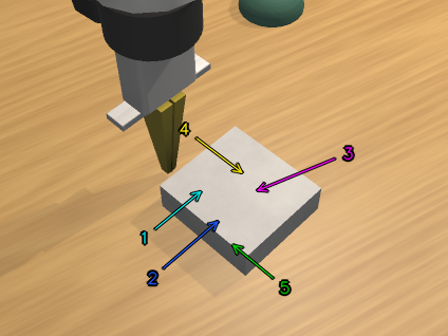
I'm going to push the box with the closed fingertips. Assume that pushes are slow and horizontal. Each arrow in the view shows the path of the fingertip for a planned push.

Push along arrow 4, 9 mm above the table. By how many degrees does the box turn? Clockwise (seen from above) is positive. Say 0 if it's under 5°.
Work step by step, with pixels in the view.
The push goes from (196, 138) to (241, 172).
In the view, it goes mostly right.
The center of mass is at (240, 197).
The push's line passes above the center of mass.
Pushing right, above the center of mass, turns it clockwise.
Answer: 13
